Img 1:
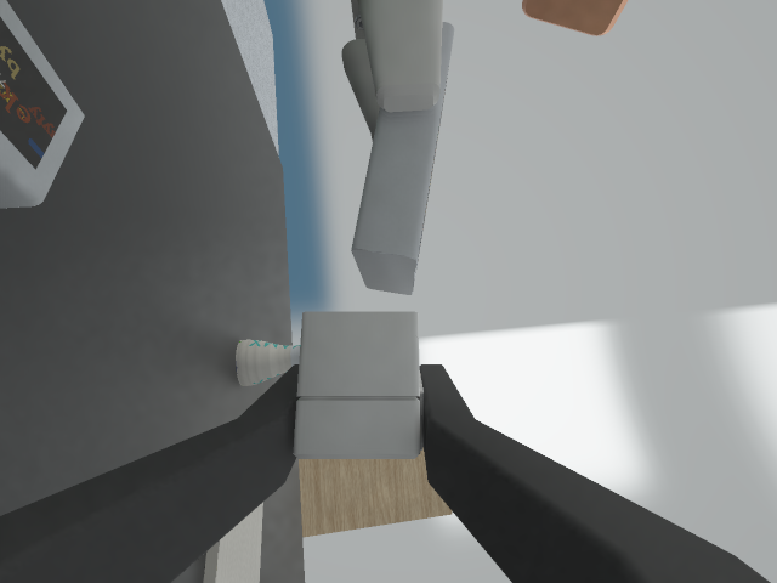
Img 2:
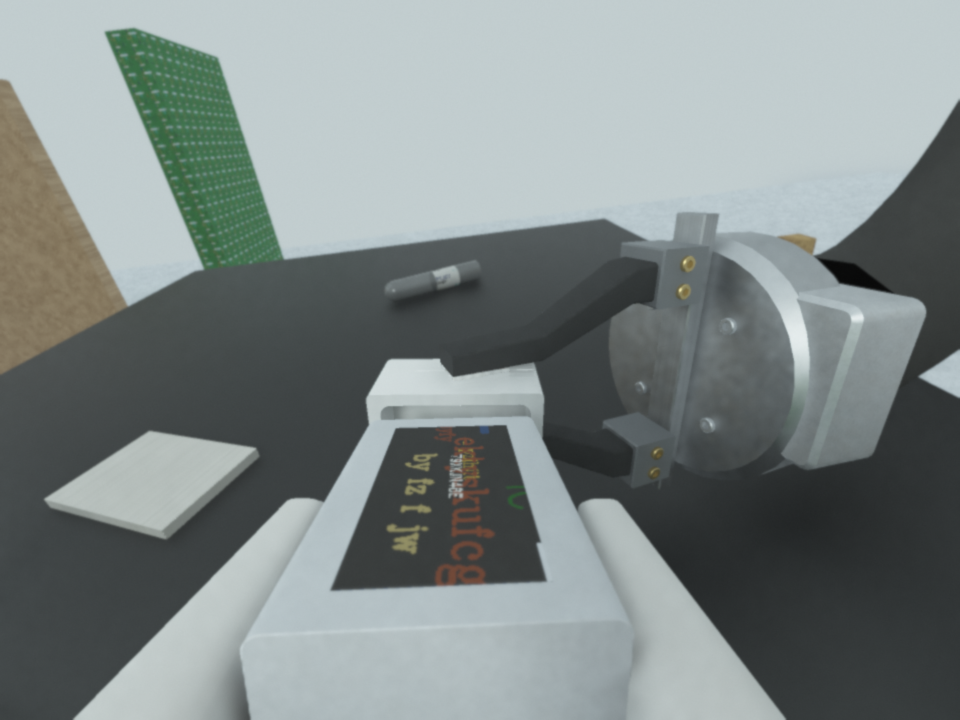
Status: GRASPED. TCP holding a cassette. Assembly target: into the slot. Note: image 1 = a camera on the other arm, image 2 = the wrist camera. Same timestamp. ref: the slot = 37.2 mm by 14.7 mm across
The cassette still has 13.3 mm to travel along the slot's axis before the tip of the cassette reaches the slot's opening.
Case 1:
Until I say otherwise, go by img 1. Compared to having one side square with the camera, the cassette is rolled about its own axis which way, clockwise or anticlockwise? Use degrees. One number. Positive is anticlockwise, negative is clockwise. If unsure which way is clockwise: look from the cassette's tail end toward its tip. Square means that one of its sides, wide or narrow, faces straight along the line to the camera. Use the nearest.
-5

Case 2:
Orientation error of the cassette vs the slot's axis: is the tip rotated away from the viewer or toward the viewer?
Away

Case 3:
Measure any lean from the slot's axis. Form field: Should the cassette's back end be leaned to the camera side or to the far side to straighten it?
The back end should be leaned 4° to the far side.

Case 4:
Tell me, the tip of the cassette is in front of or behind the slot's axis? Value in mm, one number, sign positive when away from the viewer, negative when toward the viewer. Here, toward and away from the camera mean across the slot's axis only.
-0.4

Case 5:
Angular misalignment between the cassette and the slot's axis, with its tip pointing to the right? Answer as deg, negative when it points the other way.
-9

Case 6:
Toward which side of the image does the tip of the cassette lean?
Left
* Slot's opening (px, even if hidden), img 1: (368, 332)
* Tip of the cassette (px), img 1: (386, 276)
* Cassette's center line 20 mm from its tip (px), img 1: (400, 199)
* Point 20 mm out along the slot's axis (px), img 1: (370, 250)
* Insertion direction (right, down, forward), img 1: [0.00, 0.96, -0.27]
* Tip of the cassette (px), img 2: (452, 446)
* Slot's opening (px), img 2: (456, 431)
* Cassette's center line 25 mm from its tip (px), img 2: (449, 509)
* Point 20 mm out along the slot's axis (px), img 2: (449, 481)
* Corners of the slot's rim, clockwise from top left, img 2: (379, 405), (531, 404), (529, 455), (385, 456)
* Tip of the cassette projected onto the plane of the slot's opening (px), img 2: (456, 416)
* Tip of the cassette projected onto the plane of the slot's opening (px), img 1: (386, 331)

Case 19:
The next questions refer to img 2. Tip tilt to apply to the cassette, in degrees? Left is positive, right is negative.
-2°

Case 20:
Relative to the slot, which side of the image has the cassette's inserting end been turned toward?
Left
